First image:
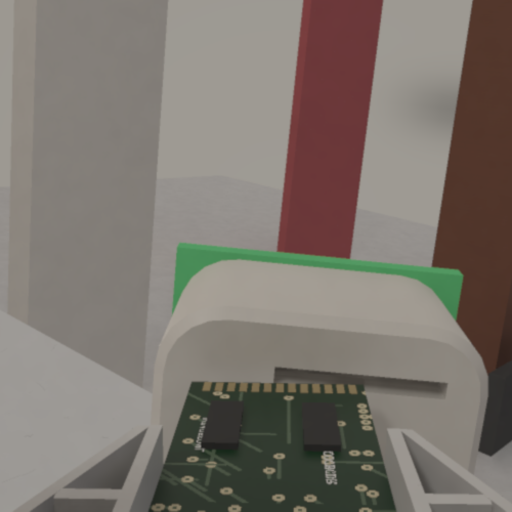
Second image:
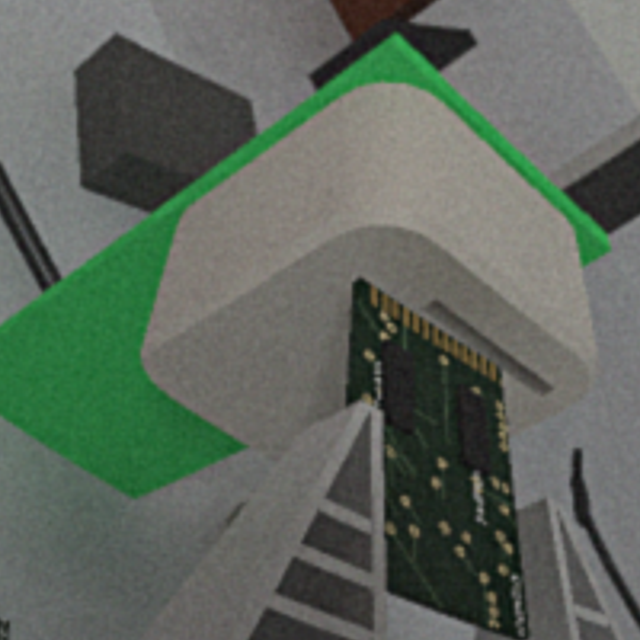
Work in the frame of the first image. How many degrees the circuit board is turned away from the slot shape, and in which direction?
5° counterclockwise

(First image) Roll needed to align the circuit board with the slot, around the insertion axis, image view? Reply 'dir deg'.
cw 5

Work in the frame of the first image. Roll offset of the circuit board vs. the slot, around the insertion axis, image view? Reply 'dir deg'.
ccw 5

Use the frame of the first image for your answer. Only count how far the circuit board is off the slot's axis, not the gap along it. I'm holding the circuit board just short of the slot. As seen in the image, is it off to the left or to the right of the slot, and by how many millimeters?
To the left, 14.2 mm

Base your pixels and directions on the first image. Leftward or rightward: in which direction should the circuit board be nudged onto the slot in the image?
Rightward

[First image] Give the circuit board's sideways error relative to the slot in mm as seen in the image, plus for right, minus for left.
-14.2 mm

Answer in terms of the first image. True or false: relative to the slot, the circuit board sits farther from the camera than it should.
False

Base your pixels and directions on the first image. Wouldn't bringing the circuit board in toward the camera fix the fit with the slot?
No

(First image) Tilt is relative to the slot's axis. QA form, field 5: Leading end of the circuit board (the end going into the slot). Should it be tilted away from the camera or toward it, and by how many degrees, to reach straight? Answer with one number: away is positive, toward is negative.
-2°

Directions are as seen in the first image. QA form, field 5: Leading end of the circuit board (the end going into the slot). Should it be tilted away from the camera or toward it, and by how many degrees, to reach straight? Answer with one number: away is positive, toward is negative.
-2°

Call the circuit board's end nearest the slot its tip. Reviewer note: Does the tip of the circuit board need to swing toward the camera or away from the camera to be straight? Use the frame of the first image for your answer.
The tip needs to swing 2° toward the camera.
